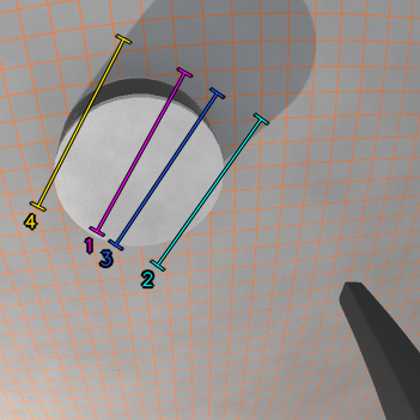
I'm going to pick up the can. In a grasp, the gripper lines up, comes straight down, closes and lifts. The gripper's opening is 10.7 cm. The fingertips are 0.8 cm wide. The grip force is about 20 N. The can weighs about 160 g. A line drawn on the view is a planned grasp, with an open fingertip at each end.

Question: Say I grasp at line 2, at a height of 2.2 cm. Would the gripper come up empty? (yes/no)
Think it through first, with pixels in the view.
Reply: Open fingertips: (157, 265) and (261, 119)
Way in: clear.
The fingers overlap it by 1.3 cm from their tips.
They only catch its edge, so the first finger pushes it aside.
Answer: yes
